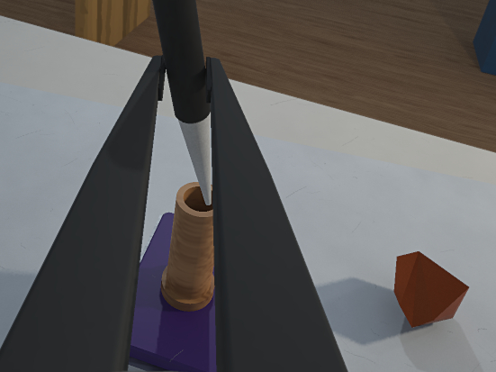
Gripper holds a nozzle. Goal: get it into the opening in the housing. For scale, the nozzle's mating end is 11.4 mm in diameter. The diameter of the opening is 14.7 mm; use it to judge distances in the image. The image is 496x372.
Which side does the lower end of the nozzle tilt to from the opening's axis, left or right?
right

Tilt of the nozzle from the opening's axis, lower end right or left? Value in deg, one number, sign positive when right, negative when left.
12

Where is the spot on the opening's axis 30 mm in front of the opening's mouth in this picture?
[209, 140]

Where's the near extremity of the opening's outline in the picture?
[198, 211]

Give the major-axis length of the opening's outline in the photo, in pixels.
35 px

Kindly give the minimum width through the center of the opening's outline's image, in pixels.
25 px

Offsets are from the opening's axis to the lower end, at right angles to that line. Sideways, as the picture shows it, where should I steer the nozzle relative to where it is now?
Further left

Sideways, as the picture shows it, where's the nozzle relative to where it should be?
Too far right

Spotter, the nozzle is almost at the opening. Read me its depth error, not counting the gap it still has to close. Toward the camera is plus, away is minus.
+8.1 mm

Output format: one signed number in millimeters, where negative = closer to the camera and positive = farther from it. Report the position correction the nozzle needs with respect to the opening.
8.1

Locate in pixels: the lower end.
[208, 203]

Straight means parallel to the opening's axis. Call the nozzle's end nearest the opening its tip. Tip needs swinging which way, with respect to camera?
Toward the camera.

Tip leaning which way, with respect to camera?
Away from the camera.

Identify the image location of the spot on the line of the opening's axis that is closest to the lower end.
[202, 187]

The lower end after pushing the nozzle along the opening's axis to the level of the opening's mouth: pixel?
[206, 214]

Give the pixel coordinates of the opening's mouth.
[200, 198]
